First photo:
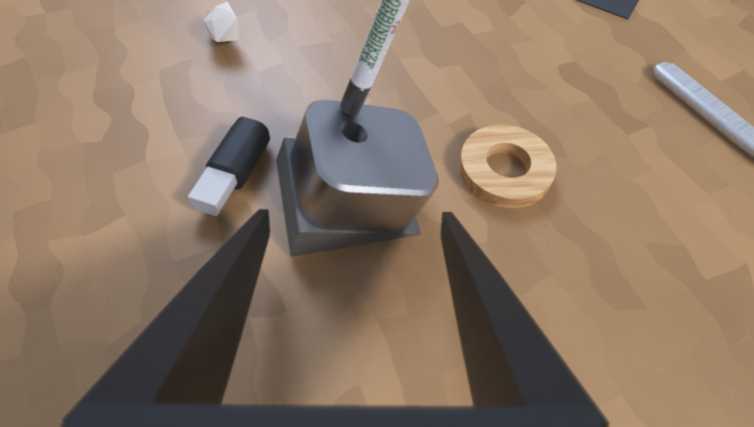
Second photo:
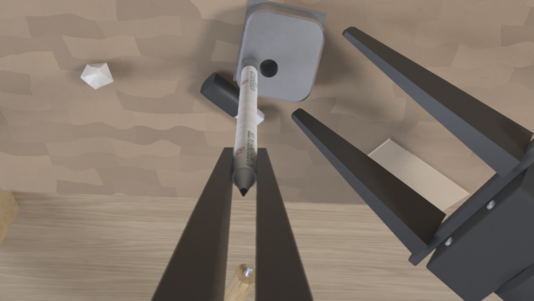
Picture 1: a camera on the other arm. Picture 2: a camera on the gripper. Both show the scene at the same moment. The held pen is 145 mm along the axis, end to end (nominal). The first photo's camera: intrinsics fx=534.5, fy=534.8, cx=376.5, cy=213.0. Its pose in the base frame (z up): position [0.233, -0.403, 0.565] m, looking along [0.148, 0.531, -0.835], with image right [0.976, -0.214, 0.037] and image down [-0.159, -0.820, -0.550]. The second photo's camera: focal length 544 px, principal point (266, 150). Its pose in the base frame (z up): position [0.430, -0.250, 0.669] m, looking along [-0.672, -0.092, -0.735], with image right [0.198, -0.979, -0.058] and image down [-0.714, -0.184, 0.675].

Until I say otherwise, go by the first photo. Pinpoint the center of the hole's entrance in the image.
(354, 132)
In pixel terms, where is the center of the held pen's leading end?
(349, 109)
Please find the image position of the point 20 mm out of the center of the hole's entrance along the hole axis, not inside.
(373, 92)
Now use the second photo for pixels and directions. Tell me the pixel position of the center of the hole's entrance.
(268, 68)
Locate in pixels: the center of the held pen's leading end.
(249, 65)
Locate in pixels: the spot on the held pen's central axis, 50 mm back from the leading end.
(248, 95)
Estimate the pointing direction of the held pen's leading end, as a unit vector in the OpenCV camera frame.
[-0.01, -0.42, 0.91]
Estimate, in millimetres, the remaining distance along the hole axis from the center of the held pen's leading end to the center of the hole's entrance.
1.1 mm
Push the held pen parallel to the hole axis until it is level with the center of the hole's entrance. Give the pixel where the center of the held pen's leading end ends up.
(249, 64)
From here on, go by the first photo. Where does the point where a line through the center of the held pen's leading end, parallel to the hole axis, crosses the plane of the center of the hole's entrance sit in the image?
(348, 111)
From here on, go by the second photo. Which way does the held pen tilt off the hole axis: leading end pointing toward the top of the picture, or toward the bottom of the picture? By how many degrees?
Up, 2°
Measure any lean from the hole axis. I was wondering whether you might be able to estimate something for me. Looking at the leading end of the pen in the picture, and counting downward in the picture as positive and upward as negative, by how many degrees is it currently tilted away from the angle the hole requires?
-2°
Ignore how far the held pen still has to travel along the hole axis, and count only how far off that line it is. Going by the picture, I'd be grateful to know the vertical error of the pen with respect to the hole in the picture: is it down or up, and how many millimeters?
Up, 2.0 mm
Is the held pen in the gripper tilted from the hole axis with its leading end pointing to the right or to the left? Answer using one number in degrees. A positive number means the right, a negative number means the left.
0
